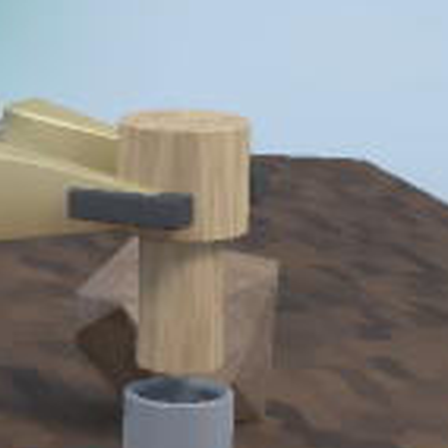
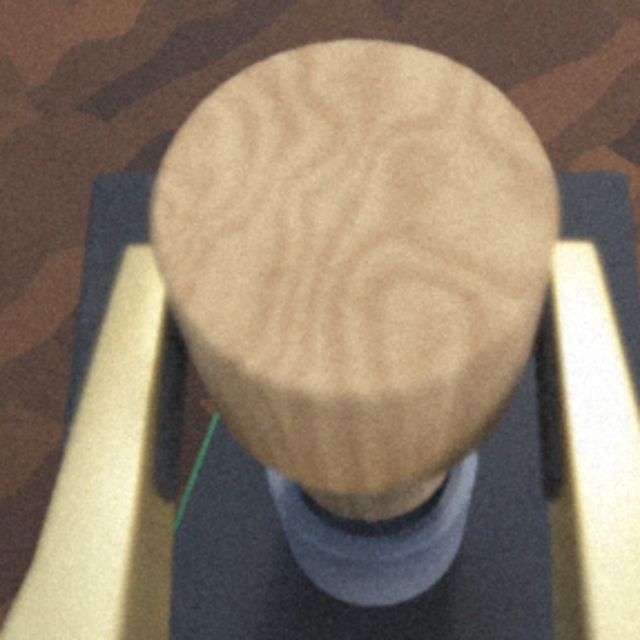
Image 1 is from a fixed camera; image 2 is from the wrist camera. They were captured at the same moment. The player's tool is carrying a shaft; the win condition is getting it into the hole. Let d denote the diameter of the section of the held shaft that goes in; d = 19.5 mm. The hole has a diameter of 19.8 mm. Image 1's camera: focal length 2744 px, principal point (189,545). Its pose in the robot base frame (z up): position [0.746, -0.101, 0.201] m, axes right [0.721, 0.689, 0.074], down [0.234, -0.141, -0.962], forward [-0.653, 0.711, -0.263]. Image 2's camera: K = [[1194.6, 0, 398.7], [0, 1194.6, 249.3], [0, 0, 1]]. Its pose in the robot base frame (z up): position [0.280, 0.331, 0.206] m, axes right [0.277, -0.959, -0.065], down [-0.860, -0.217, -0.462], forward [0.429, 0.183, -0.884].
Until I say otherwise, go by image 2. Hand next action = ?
It's lined up and straight, so push it straight in.
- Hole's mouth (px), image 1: (179,391)
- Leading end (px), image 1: (179,363)
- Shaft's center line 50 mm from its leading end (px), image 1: (183,148)
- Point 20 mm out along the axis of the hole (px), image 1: (181,307)
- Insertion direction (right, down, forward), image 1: [-0.03, 0.95, 0.31]
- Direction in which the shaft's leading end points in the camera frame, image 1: [-0.02, 0.95, 0.31]
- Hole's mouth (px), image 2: (371,452)
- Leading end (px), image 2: (370,436)
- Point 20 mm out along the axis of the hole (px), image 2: (368,397)
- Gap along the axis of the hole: 7 mm
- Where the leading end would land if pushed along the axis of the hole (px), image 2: (371,453)
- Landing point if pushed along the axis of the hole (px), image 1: (178,391)
